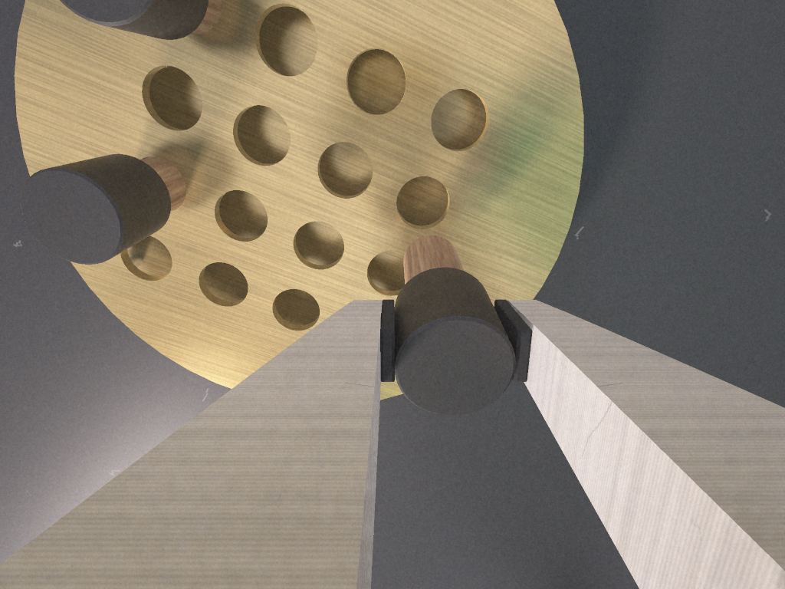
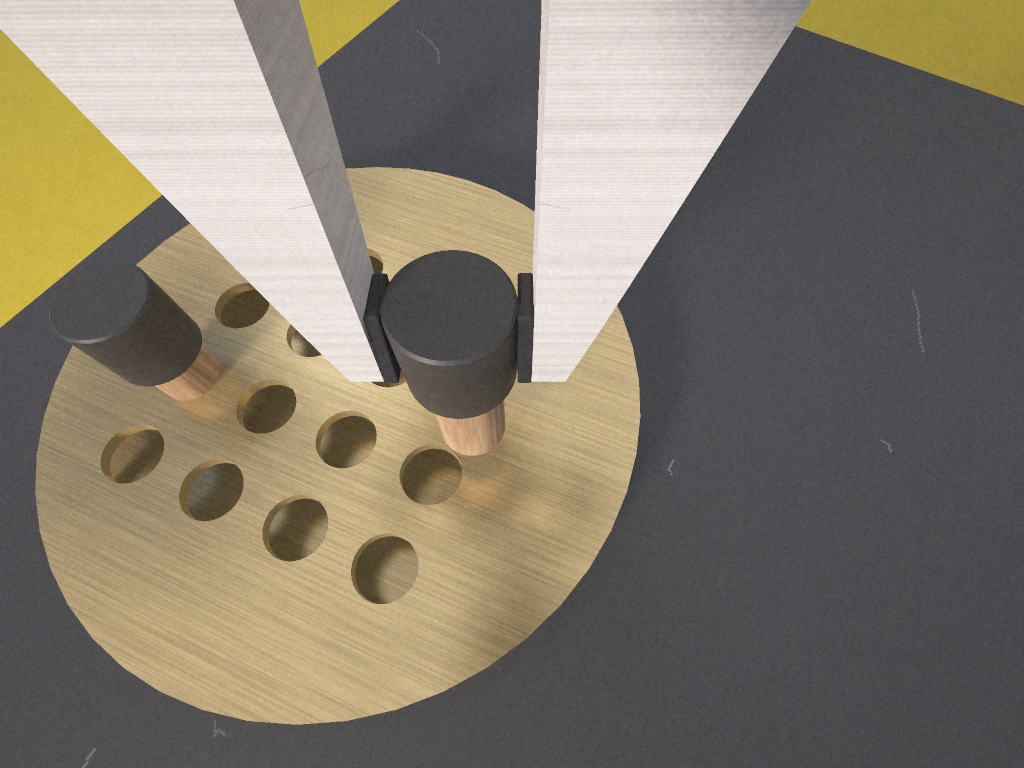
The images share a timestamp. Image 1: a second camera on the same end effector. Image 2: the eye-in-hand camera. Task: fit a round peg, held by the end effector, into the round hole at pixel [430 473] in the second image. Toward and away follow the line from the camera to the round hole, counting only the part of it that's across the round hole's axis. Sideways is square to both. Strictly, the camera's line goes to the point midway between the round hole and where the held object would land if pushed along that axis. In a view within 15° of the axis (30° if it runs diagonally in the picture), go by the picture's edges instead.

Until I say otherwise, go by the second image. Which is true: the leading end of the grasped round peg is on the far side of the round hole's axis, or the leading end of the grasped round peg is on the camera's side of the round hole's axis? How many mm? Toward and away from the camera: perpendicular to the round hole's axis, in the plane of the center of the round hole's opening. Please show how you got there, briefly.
The second image: tip at [473, 424], round hole at [430, 473]
The first image: tip at [430, 261], round hole at [391, 273]
Let g be the gap along the axis, d the offset away from the second image's camera, and s the offset to the right in the second image
s ≈ 13.1 mm
In the second image it looks 5.5 mm out along the axis: 0.31 g + 0.94 d - 0.15 s = 5.5
In the first image it looks -3.5 mm out along the axis: 0.39 g - 0.86 d - 0.33 s = -3.5
Solving: g = 11.4 mm, d = 4.2 mm
Answer: Far side, 4.2 mm
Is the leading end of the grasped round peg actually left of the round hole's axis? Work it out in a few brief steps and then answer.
Tip at [473, 424], round hole at [430, 473]
Gap along the axis ≈ 11.3 mm
Pushed straight in, it lands at [476, 440]
Its miss has a component of 53.6 px right
Scale that way ≈ 4.07 px/mm
Offset = 53.6 / 4.07 = 13.2 mm
Answer: No
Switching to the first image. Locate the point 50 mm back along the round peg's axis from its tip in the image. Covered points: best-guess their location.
[455, 369]
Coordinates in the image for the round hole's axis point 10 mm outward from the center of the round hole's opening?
[391, 287]
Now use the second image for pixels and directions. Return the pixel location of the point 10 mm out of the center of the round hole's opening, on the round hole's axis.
[424, 461]
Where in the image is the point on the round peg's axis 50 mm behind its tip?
[449, 304]
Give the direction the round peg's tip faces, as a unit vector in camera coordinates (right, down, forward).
[0.01, 0.43, 0.90]
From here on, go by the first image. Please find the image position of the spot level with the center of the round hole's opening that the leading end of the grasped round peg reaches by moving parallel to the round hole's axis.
[427, 247]
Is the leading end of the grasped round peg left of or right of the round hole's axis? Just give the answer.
Right
